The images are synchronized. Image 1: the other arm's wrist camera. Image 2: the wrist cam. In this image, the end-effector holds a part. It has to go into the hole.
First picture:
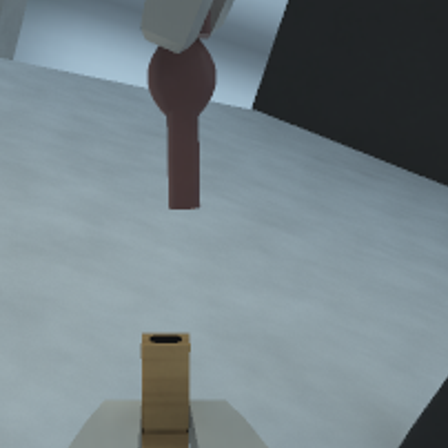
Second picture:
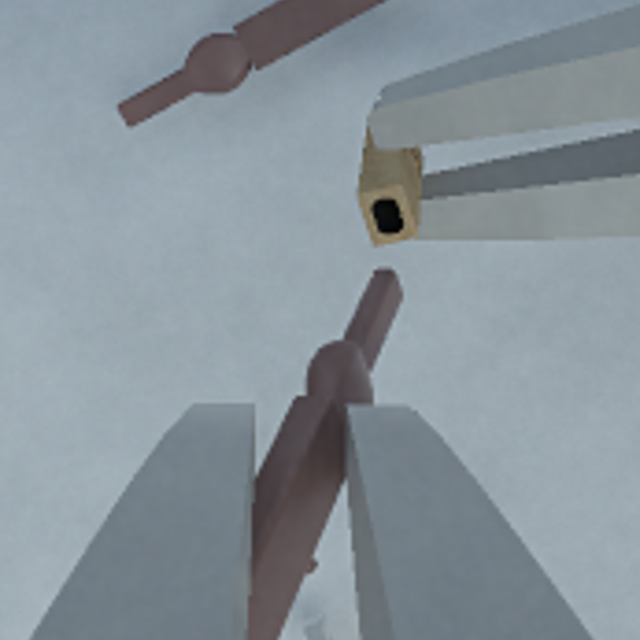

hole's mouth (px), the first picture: (165,339)
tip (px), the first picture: (184,209)
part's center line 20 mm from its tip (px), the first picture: (181,83)
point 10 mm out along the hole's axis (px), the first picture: (165,284)
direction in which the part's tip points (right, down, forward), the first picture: [0.02, 0.99, 0.13]
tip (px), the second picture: (388,284)
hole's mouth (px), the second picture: (387,216)
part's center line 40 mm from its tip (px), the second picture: (287,510)
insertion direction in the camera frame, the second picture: [0.12, -0.51, 0.85]
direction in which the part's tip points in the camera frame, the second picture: [0.32, -0.57, 0.76]
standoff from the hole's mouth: 23.4 mm
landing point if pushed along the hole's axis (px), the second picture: (397,193)
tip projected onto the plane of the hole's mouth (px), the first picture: (182,343)
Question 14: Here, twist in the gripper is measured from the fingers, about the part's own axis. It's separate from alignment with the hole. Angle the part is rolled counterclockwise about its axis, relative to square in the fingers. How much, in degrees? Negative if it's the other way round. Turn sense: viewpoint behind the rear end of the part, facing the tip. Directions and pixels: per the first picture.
20
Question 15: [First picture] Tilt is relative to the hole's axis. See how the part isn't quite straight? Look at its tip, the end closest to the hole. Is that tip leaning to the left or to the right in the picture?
Right
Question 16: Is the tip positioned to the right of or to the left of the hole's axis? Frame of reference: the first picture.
right
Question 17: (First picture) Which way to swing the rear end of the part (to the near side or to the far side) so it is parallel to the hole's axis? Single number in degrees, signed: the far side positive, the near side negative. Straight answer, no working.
-13
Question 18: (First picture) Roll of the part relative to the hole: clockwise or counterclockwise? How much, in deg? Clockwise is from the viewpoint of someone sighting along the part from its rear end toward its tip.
counterclockwise, 1 degree
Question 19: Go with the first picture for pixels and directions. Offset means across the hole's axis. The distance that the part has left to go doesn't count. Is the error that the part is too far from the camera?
No
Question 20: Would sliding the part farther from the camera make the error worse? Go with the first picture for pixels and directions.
No
